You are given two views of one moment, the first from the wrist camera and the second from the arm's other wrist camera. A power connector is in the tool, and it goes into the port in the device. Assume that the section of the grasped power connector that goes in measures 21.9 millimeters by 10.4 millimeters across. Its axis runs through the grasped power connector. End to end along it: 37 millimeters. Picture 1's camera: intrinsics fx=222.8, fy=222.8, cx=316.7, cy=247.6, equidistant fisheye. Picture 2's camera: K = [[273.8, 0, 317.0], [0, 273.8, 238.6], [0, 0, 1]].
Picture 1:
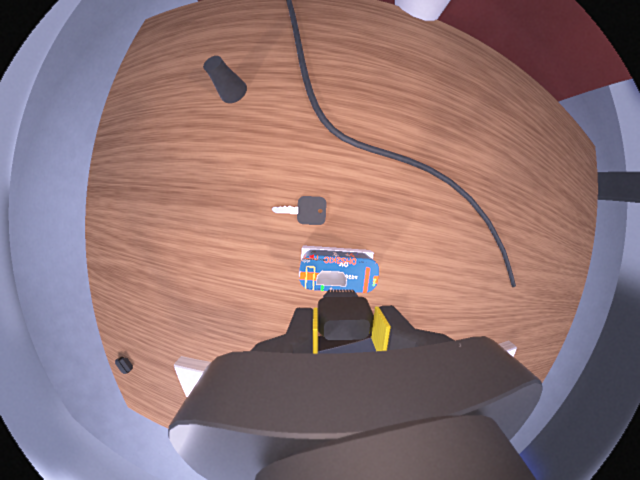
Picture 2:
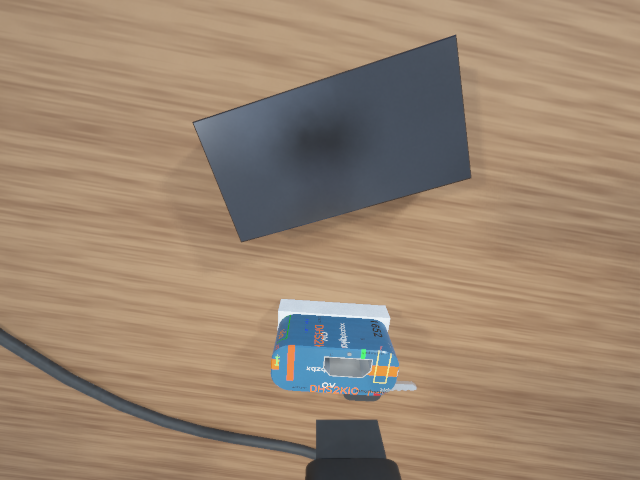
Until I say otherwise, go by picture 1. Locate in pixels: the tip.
(340, 296)
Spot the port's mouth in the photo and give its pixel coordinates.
(331, 278)
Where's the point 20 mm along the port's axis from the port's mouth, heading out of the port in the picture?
(333, 287)
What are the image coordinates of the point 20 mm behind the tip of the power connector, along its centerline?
(343, 312)
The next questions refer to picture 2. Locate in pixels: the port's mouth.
(347, 367)
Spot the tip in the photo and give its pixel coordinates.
(346, 430)
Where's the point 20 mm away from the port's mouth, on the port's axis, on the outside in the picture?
(352, 405)
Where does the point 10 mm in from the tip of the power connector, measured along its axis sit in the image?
(349, 458)
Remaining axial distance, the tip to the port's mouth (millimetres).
31.8 mm
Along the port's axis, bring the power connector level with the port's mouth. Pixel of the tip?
(340, 364)
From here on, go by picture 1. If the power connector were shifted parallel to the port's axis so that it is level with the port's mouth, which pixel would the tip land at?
(336, 281)
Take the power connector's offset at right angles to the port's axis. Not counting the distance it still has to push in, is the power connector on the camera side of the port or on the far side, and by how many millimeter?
On the far side, 2.9 mm.
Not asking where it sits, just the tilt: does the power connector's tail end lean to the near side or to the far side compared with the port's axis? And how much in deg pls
Far side, 4°
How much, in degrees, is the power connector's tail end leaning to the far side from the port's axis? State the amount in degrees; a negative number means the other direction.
4
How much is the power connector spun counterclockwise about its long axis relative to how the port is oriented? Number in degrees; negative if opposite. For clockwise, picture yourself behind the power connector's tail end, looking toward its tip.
4
